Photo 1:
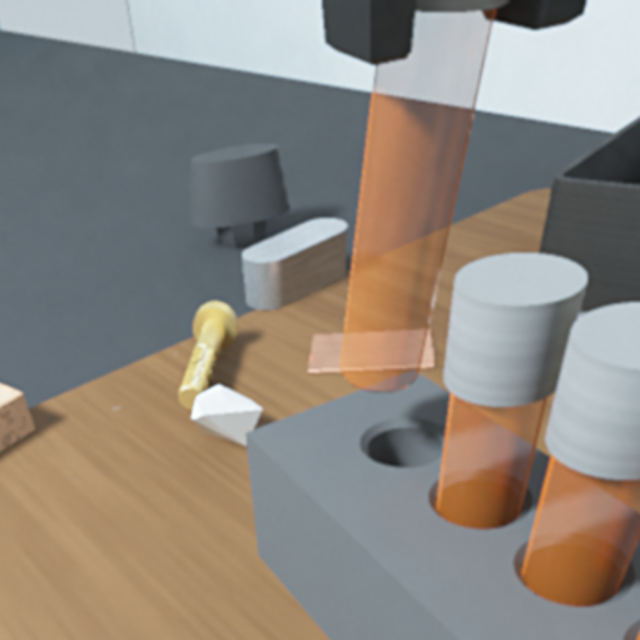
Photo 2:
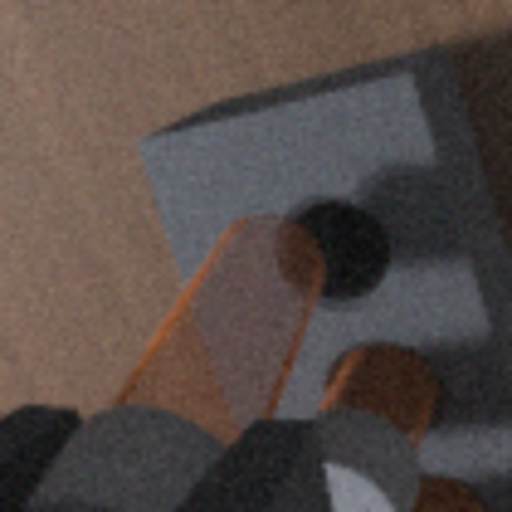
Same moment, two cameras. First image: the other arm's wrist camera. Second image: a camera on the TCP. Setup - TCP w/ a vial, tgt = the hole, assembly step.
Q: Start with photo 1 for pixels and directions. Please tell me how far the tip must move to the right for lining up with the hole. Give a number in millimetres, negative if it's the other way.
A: 5.9

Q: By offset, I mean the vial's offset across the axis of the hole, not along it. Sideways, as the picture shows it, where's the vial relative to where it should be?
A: Too far left

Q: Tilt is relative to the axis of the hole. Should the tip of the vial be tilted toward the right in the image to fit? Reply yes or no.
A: yes

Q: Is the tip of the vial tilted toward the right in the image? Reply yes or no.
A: no

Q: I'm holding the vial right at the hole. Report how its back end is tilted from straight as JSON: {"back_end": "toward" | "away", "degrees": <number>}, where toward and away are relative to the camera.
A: {"back_end": "toward", "degrees": 3}

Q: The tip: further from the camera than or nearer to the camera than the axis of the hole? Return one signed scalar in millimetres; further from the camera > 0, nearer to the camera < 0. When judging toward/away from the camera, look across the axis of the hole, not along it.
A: 0.8
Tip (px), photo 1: (378,373)
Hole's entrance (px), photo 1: (405,441)
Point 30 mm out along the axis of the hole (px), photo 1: (417,287)
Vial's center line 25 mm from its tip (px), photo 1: (401,231)
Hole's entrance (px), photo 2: (335,254)
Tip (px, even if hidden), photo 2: (271,263)
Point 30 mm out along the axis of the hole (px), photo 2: (277,329)
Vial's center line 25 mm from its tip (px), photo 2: (228,348)
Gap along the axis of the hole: 14.2 mm
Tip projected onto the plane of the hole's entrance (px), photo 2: (299,233)
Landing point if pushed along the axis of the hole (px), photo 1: (375,439)
